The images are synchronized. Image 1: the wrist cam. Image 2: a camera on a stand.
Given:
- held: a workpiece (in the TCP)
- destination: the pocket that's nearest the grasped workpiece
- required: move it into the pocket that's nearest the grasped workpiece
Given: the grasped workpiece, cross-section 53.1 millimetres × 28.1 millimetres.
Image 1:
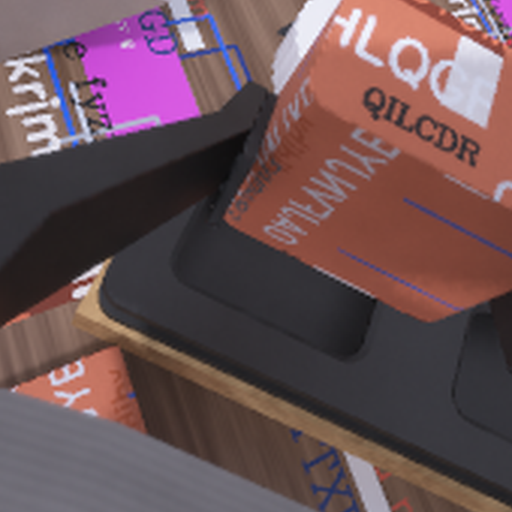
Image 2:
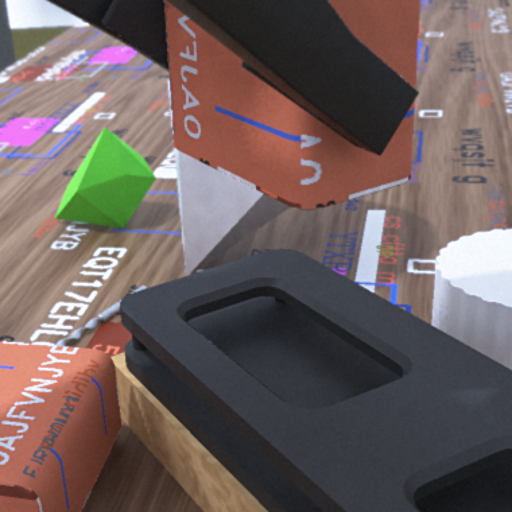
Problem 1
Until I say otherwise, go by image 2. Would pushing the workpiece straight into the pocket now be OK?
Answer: Yes. It's lined up and straight, so push it straight in.
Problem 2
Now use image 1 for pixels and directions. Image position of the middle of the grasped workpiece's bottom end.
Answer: (350,215)
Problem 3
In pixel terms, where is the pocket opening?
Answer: (288,265)
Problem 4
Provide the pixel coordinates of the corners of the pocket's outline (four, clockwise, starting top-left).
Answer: (221,173), (392,260), (359,362), (170,270)
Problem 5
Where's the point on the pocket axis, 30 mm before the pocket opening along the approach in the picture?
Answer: (327,232)
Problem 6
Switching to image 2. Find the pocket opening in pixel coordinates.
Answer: (285,334)
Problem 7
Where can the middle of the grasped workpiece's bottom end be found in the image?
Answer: (282,160)
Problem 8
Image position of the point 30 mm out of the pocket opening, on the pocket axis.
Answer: (283,219)
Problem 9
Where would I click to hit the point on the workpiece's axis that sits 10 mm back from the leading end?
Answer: (281,116)
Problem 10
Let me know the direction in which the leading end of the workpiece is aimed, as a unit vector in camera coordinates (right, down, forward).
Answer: [0.11, 0.89, 0.44]
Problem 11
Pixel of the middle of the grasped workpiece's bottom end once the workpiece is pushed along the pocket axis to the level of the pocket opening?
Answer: (285,335)
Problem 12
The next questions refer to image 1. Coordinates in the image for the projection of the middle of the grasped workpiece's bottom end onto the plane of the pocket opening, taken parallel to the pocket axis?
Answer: (289,266)
